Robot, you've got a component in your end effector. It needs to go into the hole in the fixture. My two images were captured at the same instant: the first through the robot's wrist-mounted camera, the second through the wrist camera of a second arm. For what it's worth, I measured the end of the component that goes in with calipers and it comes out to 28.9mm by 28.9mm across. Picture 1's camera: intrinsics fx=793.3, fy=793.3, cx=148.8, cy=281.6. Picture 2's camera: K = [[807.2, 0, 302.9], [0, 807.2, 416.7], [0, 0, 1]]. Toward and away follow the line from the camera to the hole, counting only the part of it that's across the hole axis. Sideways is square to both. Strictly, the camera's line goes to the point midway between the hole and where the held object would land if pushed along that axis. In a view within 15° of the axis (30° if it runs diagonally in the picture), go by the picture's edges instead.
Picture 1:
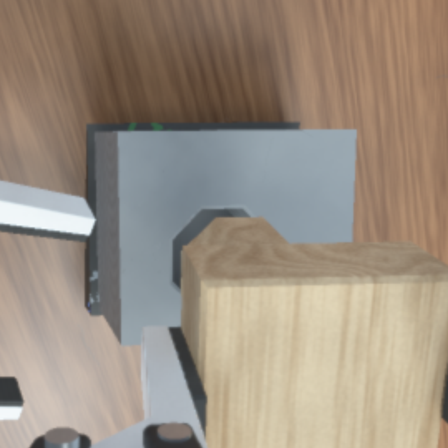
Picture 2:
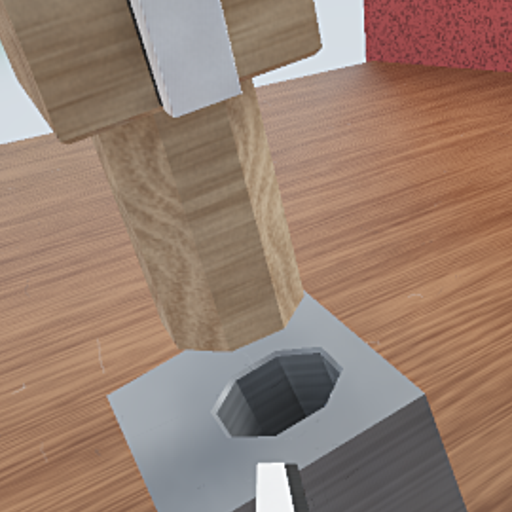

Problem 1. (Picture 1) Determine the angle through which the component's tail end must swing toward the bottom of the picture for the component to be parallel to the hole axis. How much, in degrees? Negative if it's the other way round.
-9
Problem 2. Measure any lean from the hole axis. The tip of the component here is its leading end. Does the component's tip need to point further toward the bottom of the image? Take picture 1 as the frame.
Yes
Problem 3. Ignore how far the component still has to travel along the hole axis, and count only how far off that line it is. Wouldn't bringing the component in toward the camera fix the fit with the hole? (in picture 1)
No
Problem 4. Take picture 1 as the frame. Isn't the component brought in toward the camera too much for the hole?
Yes
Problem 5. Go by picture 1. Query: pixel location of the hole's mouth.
x=222, y=259
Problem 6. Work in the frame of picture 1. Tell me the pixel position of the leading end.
x=237, y=272
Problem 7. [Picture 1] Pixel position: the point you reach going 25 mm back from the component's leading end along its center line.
x=259, y=305
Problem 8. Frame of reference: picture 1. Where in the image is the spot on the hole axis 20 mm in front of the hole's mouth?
x=243, y=271
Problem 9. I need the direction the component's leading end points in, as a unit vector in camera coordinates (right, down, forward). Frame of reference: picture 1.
[-0.10, -0.32, 0.94]
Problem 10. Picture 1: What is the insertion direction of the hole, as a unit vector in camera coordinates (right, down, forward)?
[-0.19, -0.18, 0.96]
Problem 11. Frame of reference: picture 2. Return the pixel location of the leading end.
x=232, y=309
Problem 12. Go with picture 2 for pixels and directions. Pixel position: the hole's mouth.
x=275, y=390
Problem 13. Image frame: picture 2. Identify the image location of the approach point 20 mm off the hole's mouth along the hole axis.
x=241, y=322
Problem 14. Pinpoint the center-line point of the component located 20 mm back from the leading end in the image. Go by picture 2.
x=206, y=225
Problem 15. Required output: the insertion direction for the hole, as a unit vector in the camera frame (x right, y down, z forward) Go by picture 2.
[0.36, 0.73, 0.59]
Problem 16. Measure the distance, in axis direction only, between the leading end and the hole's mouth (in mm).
25.7 mm
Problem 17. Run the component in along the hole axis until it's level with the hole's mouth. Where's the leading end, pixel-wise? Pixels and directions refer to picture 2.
x=277, y=399
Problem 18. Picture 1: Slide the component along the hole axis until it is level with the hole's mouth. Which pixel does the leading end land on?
x=210, y=256
